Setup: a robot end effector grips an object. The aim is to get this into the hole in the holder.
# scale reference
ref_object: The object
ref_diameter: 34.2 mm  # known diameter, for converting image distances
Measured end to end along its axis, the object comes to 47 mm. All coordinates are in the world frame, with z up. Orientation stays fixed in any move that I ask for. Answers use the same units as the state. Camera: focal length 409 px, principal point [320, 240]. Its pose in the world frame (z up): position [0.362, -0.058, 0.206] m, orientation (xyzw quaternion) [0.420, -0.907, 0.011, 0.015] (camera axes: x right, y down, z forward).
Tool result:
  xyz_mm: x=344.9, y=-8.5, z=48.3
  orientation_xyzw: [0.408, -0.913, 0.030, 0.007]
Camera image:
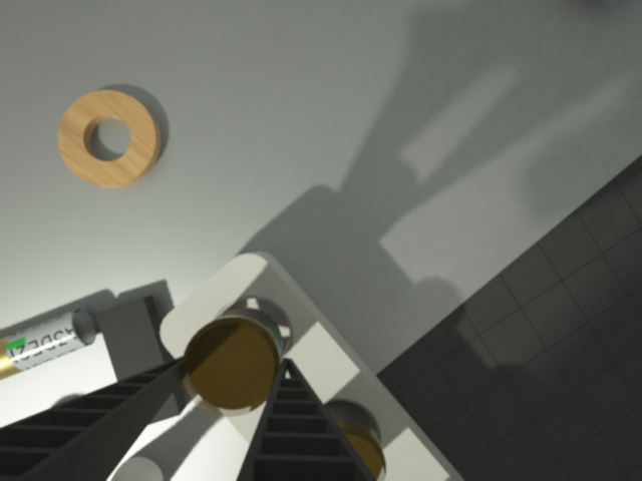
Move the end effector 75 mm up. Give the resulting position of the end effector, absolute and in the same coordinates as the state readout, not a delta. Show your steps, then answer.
Now at x=344.9, y=-8.5, z=48.3
Move by x=0.0, y=0.0, z=75.0
x: 344.9 + 0.0 = 344.9
y: -8.5 + 0.0 = -8.5
z: 48.3 + 75.0 = 123.3
Answer: x=344.9, y=-8.5, z=123.3

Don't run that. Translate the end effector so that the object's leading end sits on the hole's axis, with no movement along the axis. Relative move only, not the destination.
x=0.6, y=-3.4, z=0.0

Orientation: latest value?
[0.408, -0.913, 0.030, 0.007]
